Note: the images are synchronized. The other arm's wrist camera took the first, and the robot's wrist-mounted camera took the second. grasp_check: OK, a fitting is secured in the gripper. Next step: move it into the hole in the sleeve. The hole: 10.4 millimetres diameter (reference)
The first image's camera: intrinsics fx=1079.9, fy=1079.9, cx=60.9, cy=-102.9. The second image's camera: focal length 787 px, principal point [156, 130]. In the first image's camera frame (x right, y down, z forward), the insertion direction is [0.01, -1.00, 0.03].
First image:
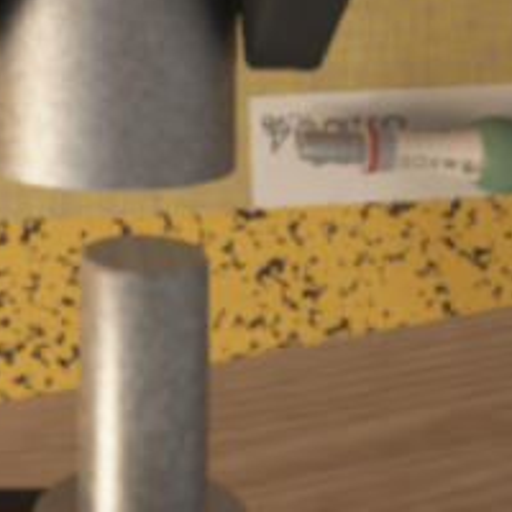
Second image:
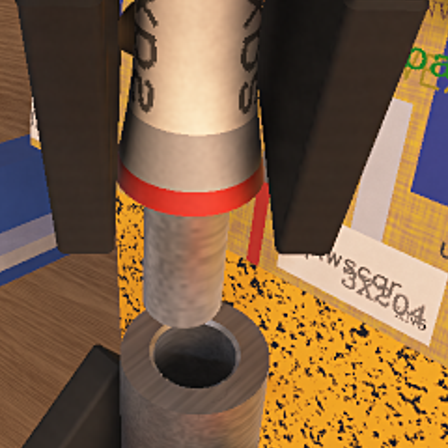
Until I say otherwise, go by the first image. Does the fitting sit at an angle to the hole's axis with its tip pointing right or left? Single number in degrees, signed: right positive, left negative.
0
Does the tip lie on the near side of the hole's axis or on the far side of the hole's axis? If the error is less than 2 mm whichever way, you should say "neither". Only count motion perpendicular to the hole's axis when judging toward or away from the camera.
neither
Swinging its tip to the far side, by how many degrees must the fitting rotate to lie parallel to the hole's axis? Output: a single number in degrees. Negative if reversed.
1
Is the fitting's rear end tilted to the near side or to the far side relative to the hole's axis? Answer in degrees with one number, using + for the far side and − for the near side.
1
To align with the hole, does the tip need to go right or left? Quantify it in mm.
left, 2.7 mm
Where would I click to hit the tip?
[144, 252]
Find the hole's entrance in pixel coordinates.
[109, 161]
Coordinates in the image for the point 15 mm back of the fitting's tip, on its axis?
[143, 457]
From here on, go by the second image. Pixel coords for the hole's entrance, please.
[194, 351]
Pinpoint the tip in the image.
[181, 300]
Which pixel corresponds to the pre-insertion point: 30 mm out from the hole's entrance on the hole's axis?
[207, 153]
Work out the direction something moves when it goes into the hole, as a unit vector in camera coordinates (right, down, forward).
[-0.02, 0.83, 0.55]
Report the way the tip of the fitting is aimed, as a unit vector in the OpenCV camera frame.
[-0.02, 0.84, 0.54]
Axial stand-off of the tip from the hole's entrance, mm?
6.7 mm
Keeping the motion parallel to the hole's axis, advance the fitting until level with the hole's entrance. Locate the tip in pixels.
[180, 338]
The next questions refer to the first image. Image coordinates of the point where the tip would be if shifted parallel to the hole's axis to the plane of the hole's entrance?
[145, 160]
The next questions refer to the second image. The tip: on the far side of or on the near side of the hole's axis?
far side
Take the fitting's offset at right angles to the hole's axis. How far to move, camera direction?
1.9 mm toward the camera.
